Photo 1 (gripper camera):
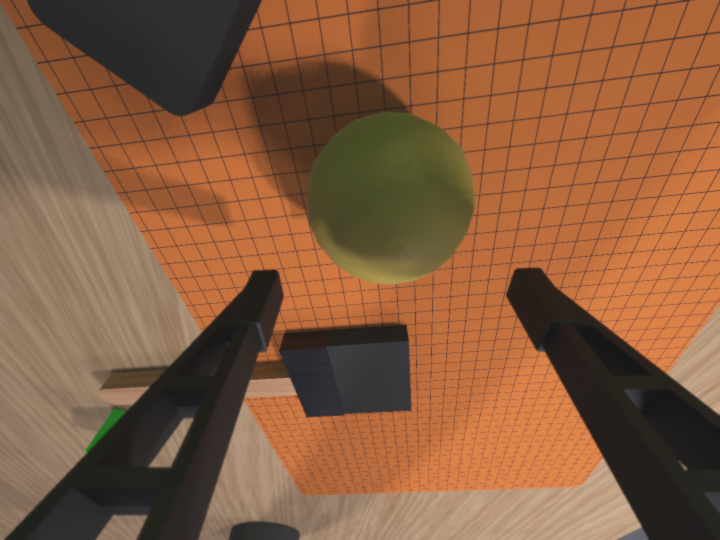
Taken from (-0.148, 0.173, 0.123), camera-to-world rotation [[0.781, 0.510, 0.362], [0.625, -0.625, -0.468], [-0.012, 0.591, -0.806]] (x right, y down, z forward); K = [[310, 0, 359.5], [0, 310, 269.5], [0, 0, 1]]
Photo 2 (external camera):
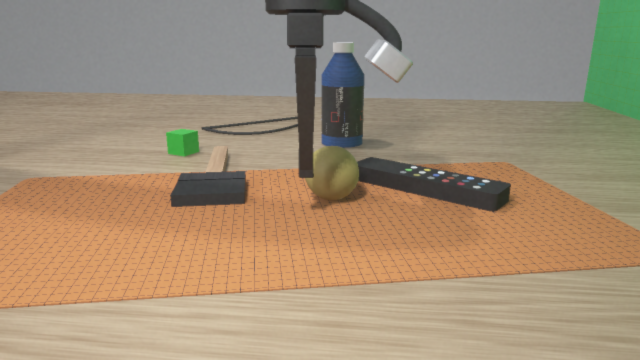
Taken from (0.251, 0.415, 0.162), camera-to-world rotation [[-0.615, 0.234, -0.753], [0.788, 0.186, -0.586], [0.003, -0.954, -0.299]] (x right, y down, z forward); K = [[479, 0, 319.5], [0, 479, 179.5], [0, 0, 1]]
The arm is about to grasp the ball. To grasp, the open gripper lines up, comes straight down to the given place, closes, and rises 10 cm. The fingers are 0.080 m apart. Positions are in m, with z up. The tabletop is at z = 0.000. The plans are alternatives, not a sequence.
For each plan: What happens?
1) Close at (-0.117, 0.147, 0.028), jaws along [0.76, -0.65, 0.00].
It's held firmly, and lifts cleanly.
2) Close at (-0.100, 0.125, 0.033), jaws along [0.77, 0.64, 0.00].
It slips out as the fingers close.
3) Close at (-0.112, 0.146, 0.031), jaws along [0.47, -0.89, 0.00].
It's held firmly, and lifts cleanly.
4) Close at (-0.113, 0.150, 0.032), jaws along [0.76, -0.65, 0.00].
It's held firmly, and lifts cleanly.
